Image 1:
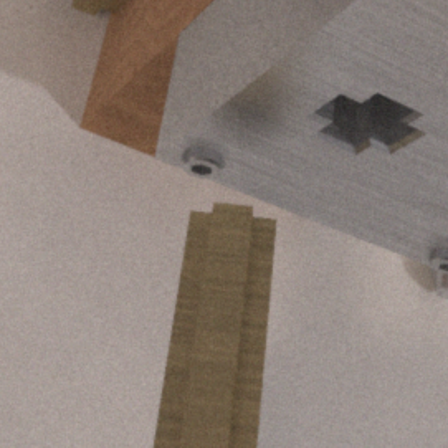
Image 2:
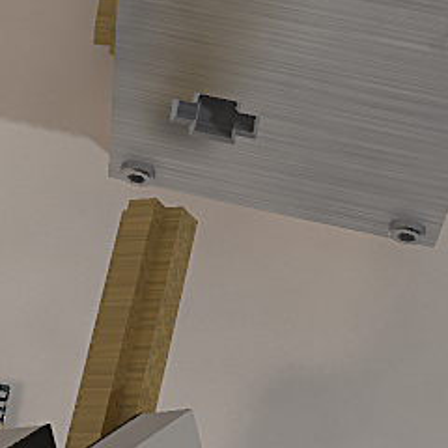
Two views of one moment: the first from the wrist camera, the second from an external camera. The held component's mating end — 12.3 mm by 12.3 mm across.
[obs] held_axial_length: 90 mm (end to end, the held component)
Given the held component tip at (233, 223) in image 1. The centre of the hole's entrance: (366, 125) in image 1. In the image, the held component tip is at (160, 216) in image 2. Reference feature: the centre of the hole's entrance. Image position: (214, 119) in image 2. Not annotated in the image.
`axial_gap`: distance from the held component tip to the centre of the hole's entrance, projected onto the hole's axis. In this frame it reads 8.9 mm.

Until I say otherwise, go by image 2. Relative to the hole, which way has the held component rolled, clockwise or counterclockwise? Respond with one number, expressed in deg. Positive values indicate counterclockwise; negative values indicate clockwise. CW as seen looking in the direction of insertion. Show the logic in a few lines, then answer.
Across its tip, its midline runs from (130, 218) to (190, 214)
Matched to the hole, that would run from (125, 208) to (194, 223)
So it's rolled about 32° counterclockwise
Final answer: 32

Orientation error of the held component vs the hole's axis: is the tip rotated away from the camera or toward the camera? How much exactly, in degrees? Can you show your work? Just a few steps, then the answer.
If it were straight, the held component would be seen about 64° from end-on
It's seen about 64° from end-on
Its rear end leans 64 - 64 = 0°
Final answer: 0°

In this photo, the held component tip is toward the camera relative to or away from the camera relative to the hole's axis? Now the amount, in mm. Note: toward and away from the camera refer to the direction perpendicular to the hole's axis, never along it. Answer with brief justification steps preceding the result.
Image 2: tip at (160, 216), hole at (214, 119)
Image 1: tip at (233, 223), hole at (366, 125)
Let g be the gap along the axis, d the offset away from image 2's camera, and s the offset to the right in image 2
s ≈ -5.3 mm
In image 2 it looks 18.8 mm out along the axis: 0.87 g + 0.49 d = 18.8
In image 1 it looks -18.7 mm across the axis (right is positive): -0.65 d + 0.76 s = -18.7
Solving: g = 8.9 mm, d = 22.6 mm
Final answer: away, 22.6 mm
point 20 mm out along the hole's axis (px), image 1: (363, 269)
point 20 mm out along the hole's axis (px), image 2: (190, 223)
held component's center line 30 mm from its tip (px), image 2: (123, 372)
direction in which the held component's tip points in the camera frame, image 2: [0.24, -0.83, 0.50]
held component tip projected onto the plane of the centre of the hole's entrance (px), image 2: (170, 172)
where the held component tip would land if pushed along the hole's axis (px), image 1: (240, 167)
